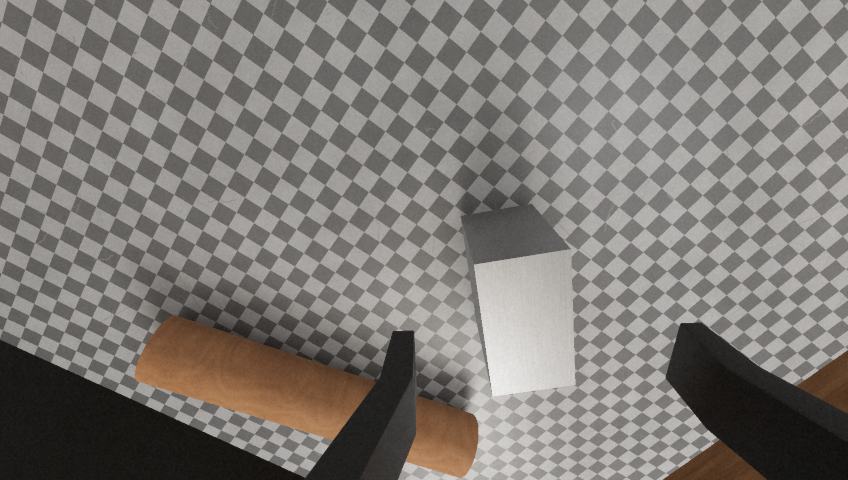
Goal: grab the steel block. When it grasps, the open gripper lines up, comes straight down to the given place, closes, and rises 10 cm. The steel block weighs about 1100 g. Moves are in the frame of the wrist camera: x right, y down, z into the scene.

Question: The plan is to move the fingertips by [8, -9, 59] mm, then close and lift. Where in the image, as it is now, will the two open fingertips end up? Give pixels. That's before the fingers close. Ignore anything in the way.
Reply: [434, 299] and [607, 295]

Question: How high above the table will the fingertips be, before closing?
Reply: 32 mm

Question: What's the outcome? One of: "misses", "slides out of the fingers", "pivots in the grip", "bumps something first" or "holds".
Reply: holds

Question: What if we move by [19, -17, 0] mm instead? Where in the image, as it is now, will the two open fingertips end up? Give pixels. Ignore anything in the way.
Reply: [475, 306] and [732, 299]

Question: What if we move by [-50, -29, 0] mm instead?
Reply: [256, 266] and [512, 259]

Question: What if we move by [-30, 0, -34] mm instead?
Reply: [279, 404] and [634, 394]

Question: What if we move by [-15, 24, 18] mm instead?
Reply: [374, 408] and [597, 402]

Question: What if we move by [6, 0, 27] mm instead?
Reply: [431, 337] and [641, 331]

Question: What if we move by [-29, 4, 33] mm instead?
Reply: [346, 343] and [547, 337]

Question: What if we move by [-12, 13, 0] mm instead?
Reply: [377, 400] and [633, 393]
